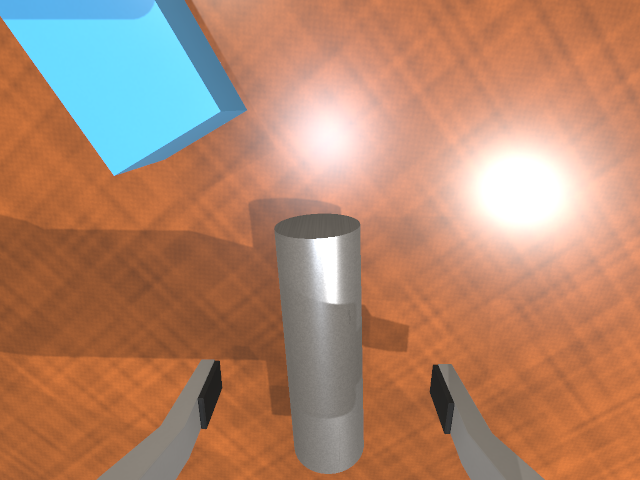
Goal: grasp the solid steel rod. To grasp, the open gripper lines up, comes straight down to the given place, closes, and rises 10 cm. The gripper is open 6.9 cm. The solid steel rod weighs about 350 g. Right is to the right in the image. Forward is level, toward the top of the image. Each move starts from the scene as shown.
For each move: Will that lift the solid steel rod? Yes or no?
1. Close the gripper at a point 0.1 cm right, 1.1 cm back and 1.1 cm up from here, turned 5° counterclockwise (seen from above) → No
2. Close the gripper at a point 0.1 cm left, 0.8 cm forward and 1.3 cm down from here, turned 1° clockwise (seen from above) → Yes
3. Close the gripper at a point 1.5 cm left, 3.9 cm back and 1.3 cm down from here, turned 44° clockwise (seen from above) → No
